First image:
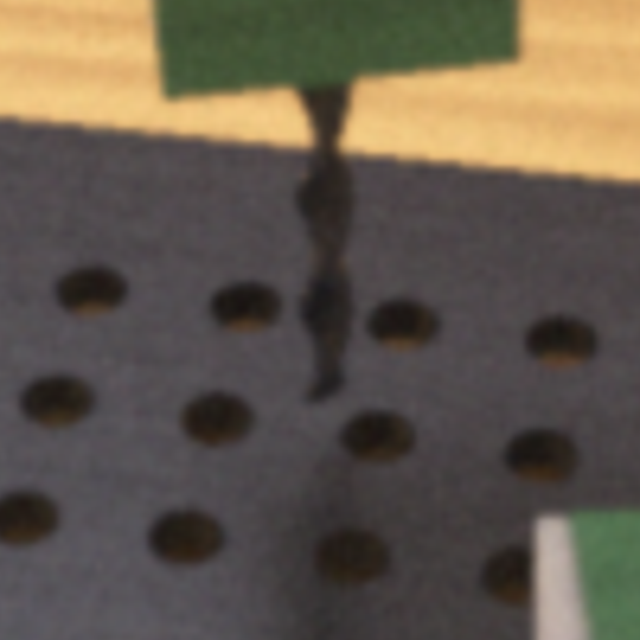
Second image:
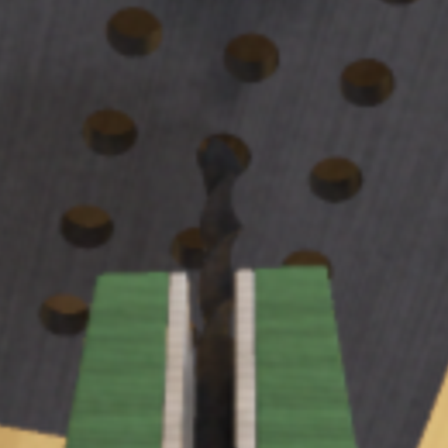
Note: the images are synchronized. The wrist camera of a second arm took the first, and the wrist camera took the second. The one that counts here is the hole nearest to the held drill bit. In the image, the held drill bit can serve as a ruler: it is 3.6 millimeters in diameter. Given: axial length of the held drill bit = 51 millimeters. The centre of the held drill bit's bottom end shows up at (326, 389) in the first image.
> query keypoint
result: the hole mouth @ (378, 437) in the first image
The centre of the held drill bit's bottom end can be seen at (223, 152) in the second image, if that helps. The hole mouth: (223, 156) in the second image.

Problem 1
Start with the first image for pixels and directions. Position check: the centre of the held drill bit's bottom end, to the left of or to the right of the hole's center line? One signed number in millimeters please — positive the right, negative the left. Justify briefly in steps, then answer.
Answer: Leading end at (326, 389), hole at (378, 437)
Gap along the axis ≈ 4.6 mm
Pushed straight in, it lands at (326, 440)
Its miss has a component of 51.8 px to the left
Scale that way ≈ 15.8 px/mm
Offset = 51.8 / 15.8 = 3.3 mm
=> -3.3
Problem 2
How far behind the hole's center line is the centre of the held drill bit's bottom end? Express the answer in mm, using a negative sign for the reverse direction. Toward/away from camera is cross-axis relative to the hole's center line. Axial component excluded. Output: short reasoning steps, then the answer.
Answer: The first image: leading end at (326, 389), hole at (378, 437)
The second image: leading end at (223, 152), hole at (223, 156)
Let g be the gap along the axis, d the offset away from the first image's camera, and s the offset to the right in the first image
s ≈ -3.3 mm
In the first image it looks 3.0 mm out along the axis: 0.7 g + 0.72 d + 0.01 s = 3.0
In the second image it looks 0.0 mm across the axis (right is positive): 1.0 d - 0.06 s = 0.0
Solving: g = 4.5 mm, d = -0.2 mm
=> -0.2
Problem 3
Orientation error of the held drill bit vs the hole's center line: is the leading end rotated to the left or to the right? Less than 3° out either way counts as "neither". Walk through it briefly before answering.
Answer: Leading end at (326, 389)
20 mm back along its center line: (323, 146)
If it were straight, that would be at (323, 146)
The difference has a component of 0.0 px to the left
At about 17.11 px/mm, that's 0.0 / 17.11 = 0.0 mm
Its rear end leans asin(0.0 / 20) = 0° that way
=> neither
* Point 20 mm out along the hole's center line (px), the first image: (379, 201)
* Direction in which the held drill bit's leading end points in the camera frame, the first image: [0.02, 0.68, 0.73]
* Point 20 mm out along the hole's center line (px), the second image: (221, 287)
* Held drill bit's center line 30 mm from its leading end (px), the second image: (219, 364)
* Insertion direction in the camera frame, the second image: [-0.02, -0.58, 0.81]
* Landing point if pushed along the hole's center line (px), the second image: (223, 125)
